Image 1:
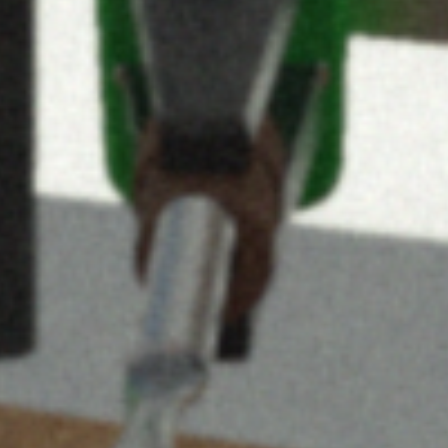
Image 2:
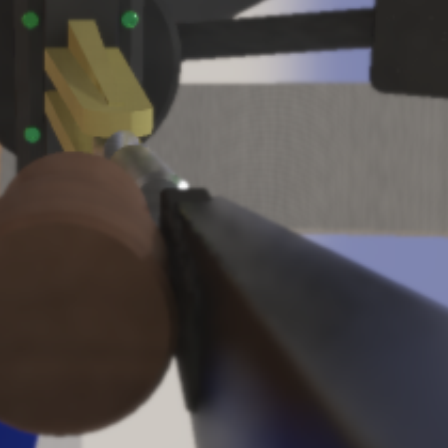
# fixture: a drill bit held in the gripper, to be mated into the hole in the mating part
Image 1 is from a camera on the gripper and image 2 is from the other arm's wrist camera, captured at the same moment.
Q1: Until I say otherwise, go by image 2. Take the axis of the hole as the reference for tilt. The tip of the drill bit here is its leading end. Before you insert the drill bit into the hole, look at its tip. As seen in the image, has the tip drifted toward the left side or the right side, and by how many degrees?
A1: The right side, 5 degrees
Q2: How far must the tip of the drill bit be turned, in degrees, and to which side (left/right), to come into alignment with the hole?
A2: 5 degrees, left
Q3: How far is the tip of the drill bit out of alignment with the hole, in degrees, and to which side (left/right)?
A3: 5 degrees, right
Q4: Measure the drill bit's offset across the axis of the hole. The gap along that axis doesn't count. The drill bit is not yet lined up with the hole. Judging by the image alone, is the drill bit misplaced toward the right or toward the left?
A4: Toward the right
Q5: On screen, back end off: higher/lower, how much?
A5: Lower, 4°
